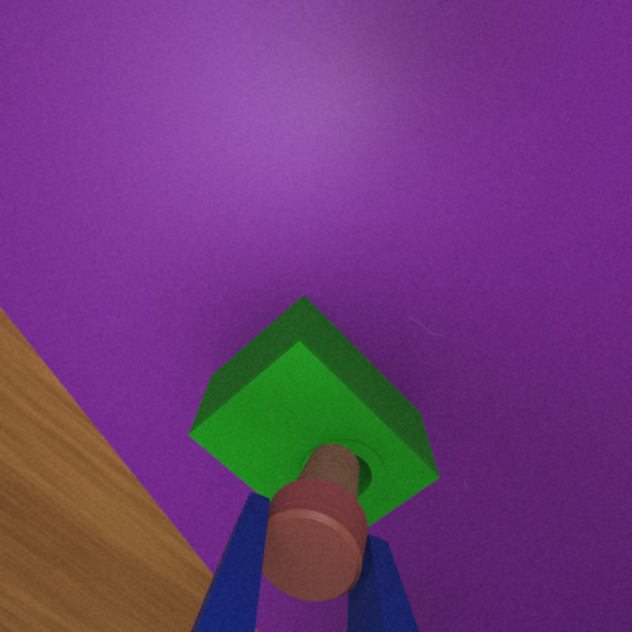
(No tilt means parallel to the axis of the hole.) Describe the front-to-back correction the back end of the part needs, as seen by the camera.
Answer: Leaning away from the camera
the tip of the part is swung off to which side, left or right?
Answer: right
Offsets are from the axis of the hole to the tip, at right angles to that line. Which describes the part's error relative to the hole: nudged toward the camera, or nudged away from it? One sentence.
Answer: It's nudged toward the camera.
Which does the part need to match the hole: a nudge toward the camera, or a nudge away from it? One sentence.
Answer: It needs a nudge away from the camera.
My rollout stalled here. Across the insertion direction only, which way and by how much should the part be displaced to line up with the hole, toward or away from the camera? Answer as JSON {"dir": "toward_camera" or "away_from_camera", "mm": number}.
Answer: {"dir": "away_from_camera", "mm": 12.9}
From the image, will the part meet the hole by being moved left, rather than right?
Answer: No
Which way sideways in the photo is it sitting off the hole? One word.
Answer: left
